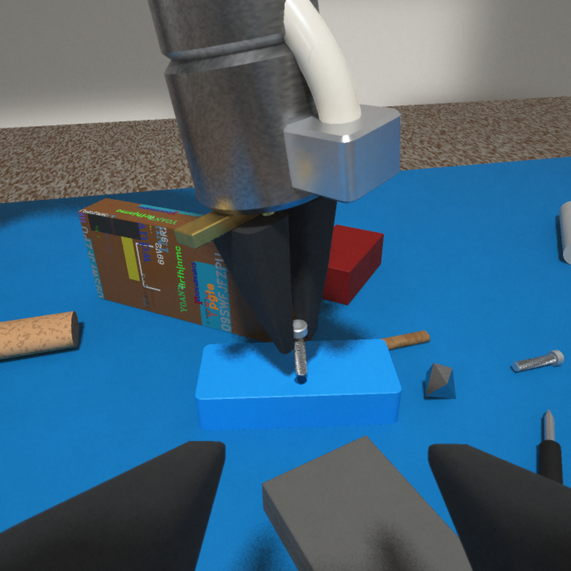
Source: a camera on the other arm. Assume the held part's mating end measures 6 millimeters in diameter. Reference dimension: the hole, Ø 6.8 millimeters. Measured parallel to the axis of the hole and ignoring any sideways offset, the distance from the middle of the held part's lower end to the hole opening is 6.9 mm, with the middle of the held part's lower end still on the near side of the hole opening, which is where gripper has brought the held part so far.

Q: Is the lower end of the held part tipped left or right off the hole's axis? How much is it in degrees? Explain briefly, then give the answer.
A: Lower end at (301, 371)
30 mm back along its center line: (297, 327)
If it were straight, that would be at (301, 324)
The difference has a component of 3.8 px left
At about 2.04 px/mm, that's 3.8 / 2.04 = 1.9 mm
Its rear end leans asin(1.9 / 30) = 4° that way, so its lower end points right
=> right, 4 degrees

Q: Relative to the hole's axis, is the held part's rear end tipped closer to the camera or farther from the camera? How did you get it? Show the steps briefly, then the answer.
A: Lower end at (301, 371)
30 mm back along its center line: (297, 327)
If it were straight, that would be at (301, 324)
The difference has a component of 2.7 px closer to the camera
At about 1.17 px/mm, that's 2.7 / 1.17 = 2.3 mm
Its rear end leans asin(2.3 / 30) = 4° that way, so its lower end points farther from the camera
=> closer
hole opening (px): (300, 380)
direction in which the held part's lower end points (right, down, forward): [0.08, 0.82, 0.57]
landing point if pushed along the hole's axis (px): (301, 381)
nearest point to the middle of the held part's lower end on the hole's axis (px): (300, 370)
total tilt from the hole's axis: 6 degrees
